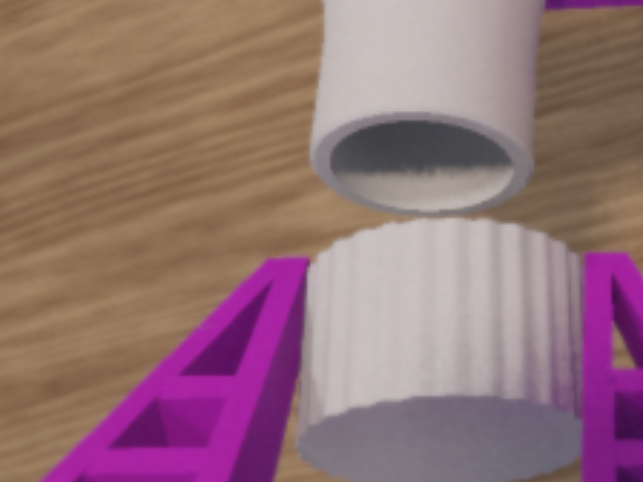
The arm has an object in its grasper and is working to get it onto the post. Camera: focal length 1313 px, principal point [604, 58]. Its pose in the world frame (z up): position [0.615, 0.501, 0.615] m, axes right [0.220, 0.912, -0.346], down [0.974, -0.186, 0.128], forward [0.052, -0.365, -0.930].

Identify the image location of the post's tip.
[422, 168]
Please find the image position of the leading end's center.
[447, 280]
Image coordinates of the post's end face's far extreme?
[419, 216]
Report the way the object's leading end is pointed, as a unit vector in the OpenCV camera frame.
[-0.06, -0.83, 0.56]
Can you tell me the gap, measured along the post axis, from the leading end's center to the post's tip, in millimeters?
11.6
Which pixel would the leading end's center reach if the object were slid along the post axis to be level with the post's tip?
[453, 175]
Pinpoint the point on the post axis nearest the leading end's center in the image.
[414, 273]
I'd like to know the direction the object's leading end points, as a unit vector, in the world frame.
[-0.79, -0.11, -0.60]
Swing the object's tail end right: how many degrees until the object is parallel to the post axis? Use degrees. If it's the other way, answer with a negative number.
-3
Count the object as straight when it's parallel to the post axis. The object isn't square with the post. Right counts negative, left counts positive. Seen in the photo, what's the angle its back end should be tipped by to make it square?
3°
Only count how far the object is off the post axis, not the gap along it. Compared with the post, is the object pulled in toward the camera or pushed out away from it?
Pushed out
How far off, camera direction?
1.3 mm too far from the camera.
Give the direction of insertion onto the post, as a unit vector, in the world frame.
[-0.78, -0.06, -0.62]
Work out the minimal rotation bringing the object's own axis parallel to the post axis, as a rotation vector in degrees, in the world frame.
[2, -1, -2]
